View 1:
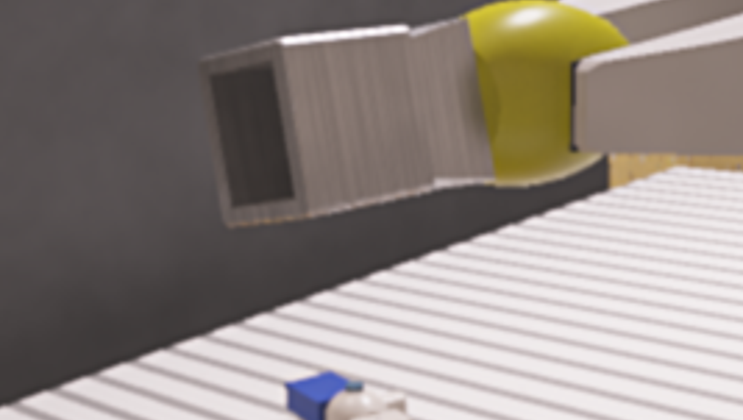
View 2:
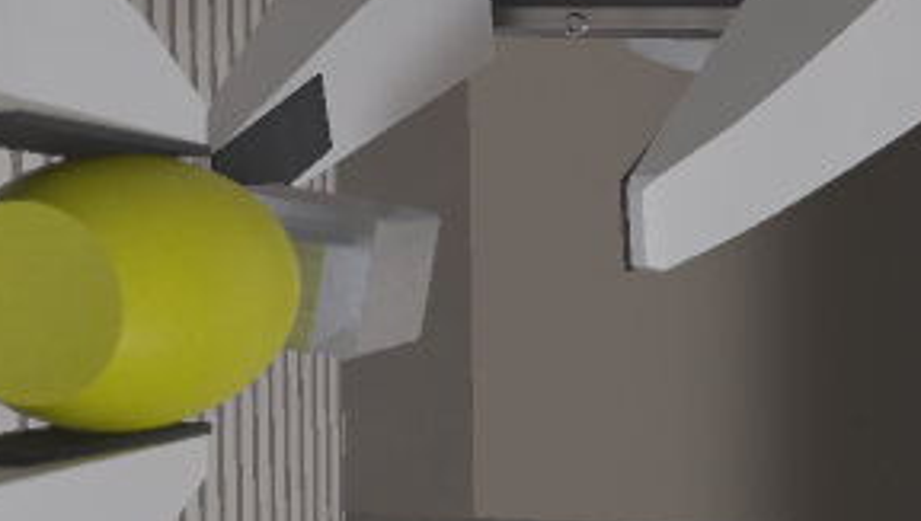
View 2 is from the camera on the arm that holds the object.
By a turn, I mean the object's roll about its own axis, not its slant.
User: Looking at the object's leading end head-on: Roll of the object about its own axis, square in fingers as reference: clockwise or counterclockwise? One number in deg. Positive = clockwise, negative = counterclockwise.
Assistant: -11
